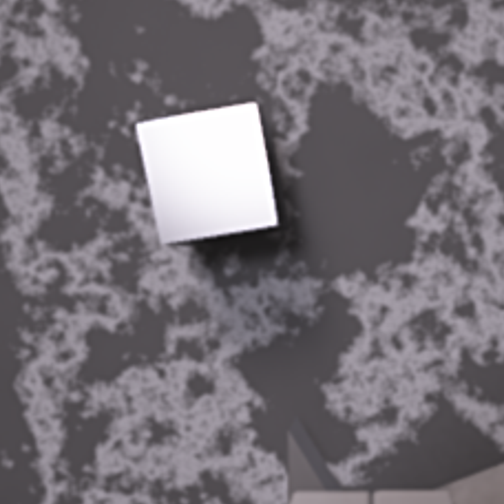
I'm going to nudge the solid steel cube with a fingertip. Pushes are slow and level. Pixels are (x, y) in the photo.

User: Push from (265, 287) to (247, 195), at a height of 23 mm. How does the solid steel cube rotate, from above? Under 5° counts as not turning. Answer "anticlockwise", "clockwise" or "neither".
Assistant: anticlockwise
